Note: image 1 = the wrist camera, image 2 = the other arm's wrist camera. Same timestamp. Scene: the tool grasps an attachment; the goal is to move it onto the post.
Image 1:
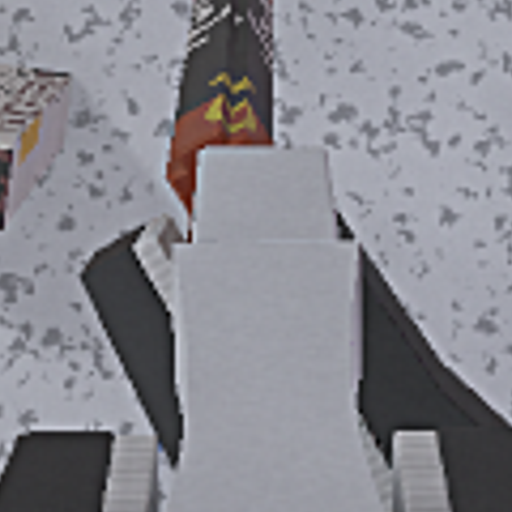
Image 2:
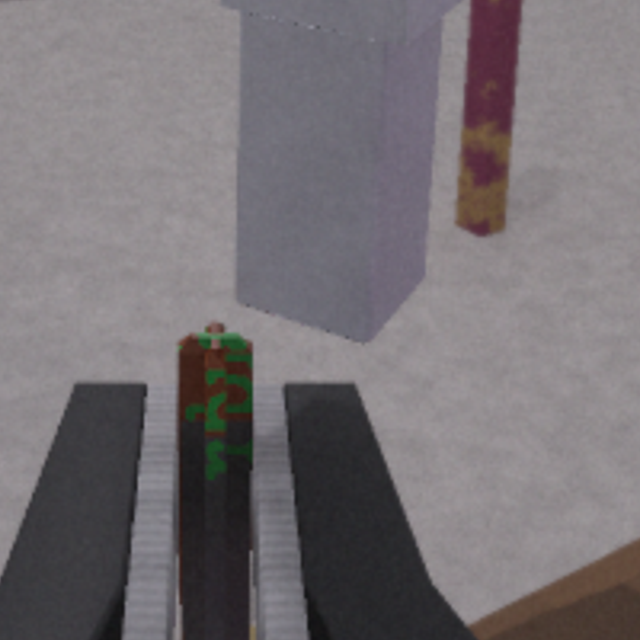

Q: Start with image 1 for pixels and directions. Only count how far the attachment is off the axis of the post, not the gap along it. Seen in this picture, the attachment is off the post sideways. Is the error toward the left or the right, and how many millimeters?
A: Toward the right, 4.1 mm
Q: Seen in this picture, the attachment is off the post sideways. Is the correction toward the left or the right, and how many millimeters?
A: Toward the left, 4.1 mm
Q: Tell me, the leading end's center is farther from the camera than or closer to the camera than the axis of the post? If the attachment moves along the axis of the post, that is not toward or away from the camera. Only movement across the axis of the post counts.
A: closer
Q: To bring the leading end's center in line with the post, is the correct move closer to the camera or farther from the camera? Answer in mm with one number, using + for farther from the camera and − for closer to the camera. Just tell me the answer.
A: 9.1
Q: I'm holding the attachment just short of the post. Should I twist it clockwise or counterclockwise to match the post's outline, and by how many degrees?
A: Counterclockwise, 30 degrees.
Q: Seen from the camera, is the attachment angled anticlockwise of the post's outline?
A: No
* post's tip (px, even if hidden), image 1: (210, 306)
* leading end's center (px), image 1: (263, 207)
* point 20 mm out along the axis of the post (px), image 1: (202, 411)
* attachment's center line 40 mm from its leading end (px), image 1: (270, 419)
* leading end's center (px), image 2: (330, 290)
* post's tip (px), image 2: (215, 334)
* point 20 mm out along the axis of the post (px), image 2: (215, 67)
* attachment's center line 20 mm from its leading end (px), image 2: (342, 33)
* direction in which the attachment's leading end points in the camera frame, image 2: [-0.01, 0.94, 0.33]
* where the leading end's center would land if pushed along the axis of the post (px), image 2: (330, 293)
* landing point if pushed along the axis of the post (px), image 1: (263, 206)
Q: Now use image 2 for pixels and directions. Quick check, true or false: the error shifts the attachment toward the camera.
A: False
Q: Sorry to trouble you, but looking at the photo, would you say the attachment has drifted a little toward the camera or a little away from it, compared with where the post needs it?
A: away
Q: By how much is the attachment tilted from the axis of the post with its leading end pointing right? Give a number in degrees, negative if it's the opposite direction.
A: -1
